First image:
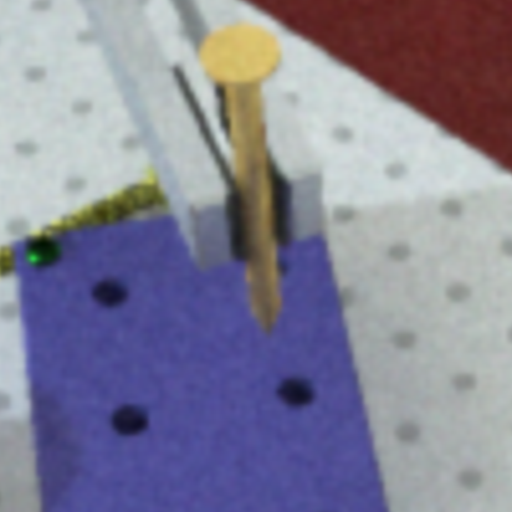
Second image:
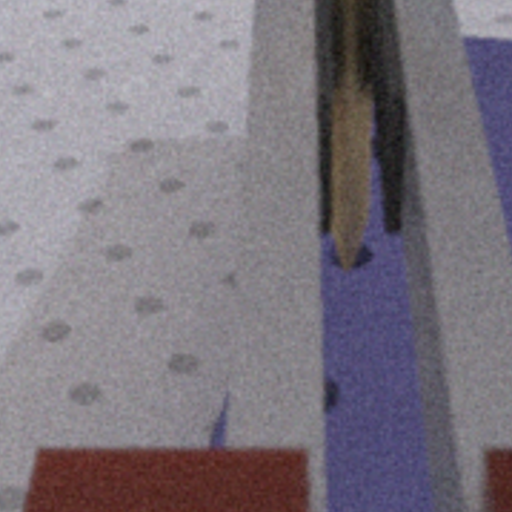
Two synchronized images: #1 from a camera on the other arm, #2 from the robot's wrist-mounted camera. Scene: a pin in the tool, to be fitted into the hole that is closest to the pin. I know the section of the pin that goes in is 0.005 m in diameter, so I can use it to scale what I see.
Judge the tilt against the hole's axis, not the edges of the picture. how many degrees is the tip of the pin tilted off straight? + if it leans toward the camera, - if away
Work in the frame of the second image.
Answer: +2°
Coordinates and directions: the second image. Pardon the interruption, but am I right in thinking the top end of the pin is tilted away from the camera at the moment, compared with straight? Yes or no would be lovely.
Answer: Yes
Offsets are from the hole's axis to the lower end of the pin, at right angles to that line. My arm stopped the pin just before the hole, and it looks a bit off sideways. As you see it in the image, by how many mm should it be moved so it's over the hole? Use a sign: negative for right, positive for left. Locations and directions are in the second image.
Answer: +4.0 mm
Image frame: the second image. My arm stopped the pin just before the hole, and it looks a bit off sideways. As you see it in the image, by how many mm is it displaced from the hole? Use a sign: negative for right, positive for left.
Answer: -4.0 mm
